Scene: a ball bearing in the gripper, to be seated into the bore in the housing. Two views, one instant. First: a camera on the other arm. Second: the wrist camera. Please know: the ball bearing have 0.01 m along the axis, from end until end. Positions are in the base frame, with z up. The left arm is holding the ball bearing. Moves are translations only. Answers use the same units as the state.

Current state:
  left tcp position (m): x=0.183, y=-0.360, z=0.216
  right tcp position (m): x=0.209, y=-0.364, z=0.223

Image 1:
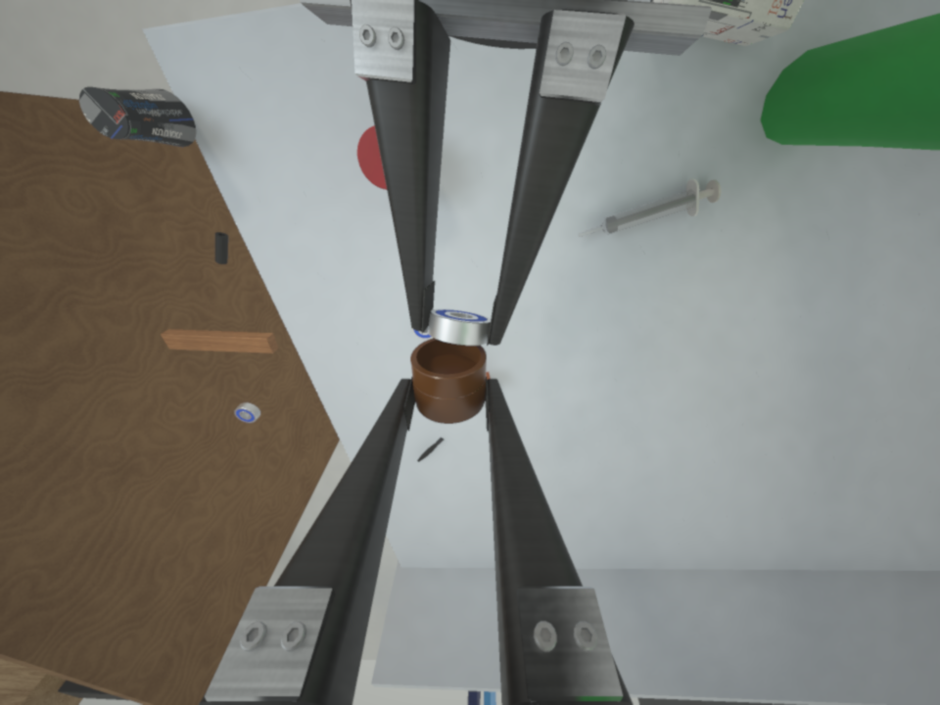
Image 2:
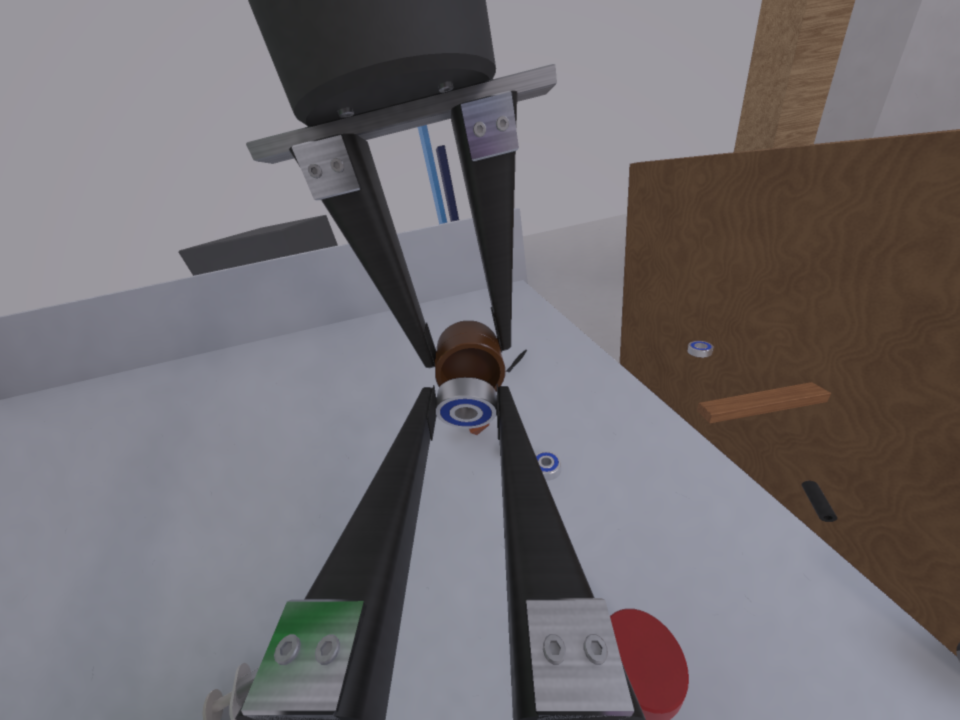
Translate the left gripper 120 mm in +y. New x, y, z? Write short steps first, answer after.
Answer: Now at x=0.183, y=-0.360, z=0.216
Move by x=0.000, y=0.120, z=0.000
x: 0.183 + 0.000 = 0.183
y: -0.360 + 0.120 = -0.240
z: 0.216 + 0.000 = 0.216
Final answer: x=0.183, y=-0.240, z=0.216
